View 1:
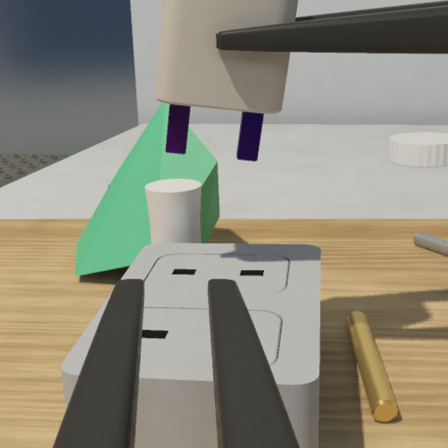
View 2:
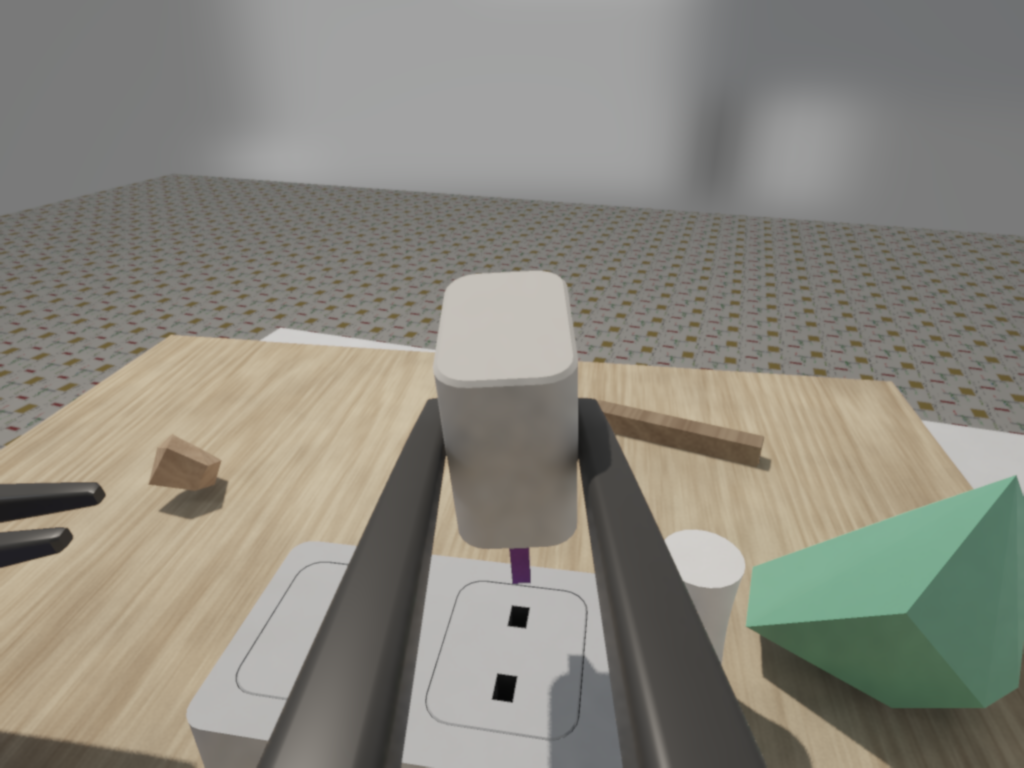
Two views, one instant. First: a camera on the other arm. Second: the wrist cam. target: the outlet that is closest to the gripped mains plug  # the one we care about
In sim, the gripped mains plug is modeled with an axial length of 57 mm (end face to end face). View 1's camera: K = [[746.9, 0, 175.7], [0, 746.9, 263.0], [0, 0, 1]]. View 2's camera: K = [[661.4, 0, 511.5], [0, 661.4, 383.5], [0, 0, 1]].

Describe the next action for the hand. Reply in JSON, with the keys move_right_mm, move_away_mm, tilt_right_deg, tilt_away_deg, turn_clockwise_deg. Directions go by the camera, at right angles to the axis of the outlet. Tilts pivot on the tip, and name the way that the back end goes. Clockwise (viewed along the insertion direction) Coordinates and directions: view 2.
{"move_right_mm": -1.9, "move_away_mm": -0.8, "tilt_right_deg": 3, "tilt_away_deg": 8, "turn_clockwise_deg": 9}

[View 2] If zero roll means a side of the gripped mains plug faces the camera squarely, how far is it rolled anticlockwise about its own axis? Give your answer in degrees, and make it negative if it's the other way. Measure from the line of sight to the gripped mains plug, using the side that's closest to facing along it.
-2

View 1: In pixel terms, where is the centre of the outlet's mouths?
(217, 272)

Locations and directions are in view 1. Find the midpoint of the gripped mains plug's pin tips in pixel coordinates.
(211, 155)

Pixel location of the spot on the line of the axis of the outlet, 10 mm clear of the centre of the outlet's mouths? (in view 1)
(216, 242)

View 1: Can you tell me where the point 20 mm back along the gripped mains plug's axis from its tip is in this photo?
(218, 90)

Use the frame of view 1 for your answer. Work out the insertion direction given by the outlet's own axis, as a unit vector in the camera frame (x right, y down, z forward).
[0.05, 0.94, 0.33]

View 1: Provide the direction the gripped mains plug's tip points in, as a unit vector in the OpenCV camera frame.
[-0.10, 0.92, 0.39]

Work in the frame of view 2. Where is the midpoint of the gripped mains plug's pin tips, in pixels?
(520, 532)

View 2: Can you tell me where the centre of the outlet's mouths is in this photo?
(512, 650)

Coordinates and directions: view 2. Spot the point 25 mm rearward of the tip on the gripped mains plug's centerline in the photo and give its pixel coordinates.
(514, 451)

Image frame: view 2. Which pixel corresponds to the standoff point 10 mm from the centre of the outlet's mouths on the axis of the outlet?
(512, 622)

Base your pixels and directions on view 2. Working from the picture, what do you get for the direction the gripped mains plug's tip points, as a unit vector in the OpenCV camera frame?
[0.06, 0.80, 0.59]

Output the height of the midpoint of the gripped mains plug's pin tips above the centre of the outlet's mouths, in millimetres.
37.6

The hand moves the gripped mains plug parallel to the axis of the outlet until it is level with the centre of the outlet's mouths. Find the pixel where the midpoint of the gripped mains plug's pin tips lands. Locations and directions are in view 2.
(519, 647)

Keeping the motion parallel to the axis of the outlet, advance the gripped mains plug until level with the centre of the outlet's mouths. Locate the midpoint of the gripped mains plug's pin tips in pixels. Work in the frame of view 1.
(215, 270)

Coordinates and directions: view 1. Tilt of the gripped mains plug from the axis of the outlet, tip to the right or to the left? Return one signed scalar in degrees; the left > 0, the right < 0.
+8
